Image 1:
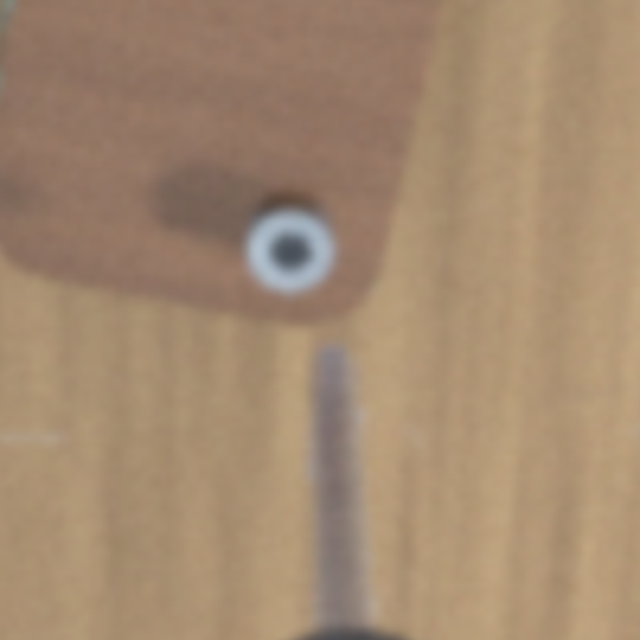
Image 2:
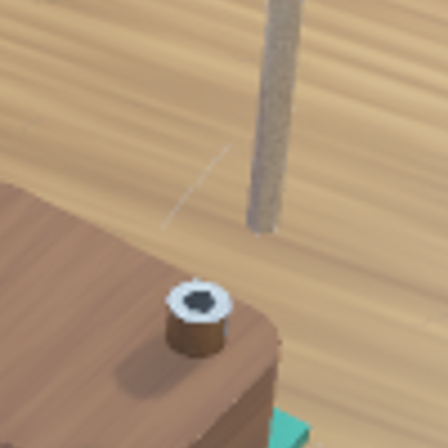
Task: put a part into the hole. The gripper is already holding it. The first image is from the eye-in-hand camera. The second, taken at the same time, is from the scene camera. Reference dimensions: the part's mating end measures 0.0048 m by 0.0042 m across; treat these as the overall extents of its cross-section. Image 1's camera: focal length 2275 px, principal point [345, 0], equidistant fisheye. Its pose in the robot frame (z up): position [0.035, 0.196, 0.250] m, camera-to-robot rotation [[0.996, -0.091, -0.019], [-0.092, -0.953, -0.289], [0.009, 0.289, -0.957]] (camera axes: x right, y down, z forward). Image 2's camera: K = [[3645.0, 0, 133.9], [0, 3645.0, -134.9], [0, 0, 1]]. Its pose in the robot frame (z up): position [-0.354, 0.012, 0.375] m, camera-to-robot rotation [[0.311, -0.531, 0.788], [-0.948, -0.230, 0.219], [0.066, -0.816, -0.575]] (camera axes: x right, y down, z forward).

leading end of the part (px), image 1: [333, 364]
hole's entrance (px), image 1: [290, 252]
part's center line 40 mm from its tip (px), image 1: [342, 562]
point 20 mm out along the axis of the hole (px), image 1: [287, 332]
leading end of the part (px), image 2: [262, 225]
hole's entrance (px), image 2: [199, 301]
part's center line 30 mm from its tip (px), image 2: [280, 54]
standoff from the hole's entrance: 13.5 mm
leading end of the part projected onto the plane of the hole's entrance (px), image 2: [254, 297]
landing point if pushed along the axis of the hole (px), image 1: [332, 308]
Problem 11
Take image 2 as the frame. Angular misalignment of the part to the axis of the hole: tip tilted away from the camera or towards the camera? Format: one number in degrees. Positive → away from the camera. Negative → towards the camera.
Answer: -1
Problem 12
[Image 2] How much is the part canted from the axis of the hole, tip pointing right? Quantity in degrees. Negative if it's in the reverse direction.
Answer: 0
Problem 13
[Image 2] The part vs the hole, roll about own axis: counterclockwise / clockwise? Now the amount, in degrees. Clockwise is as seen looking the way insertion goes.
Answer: Hard to tell from this view: probably between 14° clockwise and 20° counterclockwise. I'd look again from closer, or from another side.
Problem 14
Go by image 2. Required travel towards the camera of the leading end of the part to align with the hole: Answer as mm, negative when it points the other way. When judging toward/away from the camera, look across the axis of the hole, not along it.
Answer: +2.2
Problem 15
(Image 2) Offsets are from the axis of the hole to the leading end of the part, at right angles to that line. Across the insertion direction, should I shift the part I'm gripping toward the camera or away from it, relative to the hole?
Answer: I should shift it toward the camera.
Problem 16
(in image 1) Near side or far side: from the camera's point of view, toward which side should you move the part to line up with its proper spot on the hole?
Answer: Near side
